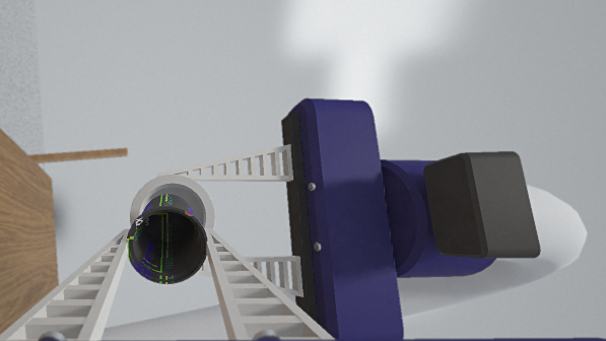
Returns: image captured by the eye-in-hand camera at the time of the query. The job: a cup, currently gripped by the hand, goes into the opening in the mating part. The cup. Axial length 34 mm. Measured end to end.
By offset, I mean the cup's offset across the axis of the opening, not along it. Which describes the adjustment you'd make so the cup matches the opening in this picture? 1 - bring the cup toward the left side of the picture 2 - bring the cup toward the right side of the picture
2
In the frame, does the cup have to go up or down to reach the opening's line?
It has to go up in the frame.
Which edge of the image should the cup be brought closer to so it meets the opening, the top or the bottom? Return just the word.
top
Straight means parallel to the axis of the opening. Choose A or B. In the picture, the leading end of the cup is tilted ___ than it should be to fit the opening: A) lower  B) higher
B
